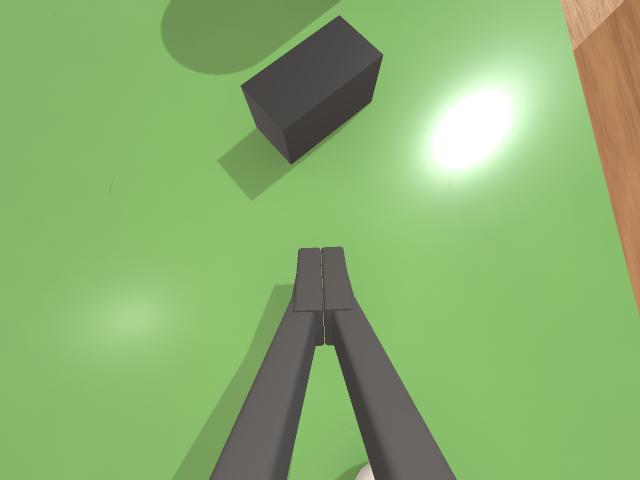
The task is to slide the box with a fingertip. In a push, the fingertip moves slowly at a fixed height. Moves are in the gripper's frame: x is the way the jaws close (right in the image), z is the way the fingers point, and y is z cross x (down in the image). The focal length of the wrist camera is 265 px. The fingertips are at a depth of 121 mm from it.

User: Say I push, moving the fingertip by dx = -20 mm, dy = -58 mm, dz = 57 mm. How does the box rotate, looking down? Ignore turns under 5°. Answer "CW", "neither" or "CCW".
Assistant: CW

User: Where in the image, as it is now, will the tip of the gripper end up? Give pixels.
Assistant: (277, 110)

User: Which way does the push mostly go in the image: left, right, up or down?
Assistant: up

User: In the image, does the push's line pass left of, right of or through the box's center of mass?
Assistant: Left of it

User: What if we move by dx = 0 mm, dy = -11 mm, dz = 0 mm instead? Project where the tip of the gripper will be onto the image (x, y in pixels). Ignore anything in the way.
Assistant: (320, 244)
